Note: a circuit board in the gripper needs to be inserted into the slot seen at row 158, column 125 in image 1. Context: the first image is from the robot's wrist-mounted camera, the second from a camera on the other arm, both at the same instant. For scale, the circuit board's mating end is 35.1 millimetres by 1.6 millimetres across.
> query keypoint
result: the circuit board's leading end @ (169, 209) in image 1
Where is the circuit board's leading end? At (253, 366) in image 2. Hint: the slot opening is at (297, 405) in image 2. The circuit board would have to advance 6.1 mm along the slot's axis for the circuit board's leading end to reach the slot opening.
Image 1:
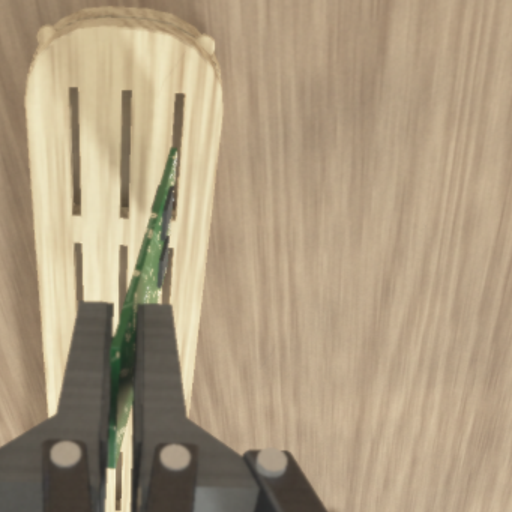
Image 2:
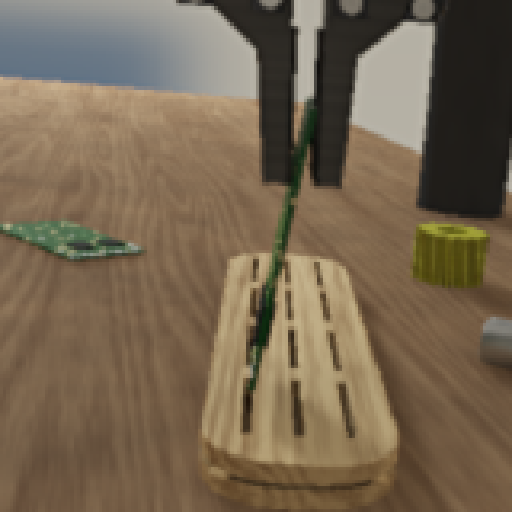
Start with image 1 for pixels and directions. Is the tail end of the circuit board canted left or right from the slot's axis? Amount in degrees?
8.3° left
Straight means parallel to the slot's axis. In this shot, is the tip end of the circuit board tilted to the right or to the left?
It's tilted to the right.
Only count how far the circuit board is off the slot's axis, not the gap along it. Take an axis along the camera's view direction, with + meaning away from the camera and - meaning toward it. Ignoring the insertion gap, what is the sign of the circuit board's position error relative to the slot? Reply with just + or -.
+
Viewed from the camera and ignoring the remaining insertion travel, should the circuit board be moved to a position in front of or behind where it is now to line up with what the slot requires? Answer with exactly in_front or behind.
in_front
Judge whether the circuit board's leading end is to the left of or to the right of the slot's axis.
Right
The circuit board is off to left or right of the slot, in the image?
Right
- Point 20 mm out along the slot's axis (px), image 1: (120, 207)
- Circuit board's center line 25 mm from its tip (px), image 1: (151, 273)
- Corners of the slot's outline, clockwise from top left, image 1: (121, 90), (131, 91), (128, 218), (119, 217)
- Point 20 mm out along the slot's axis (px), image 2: (303, 328)
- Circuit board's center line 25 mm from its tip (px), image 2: (274, 271)
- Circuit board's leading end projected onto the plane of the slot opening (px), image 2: (251, 388)
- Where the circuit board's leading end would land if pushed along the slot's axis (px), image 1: (169, 195)
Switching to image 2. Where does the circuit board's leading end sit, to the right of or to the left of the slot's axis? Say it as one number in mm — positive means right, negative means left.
-11.6
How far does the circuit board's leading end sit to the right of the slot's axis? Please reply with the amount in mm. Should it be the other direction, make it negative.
-11.6
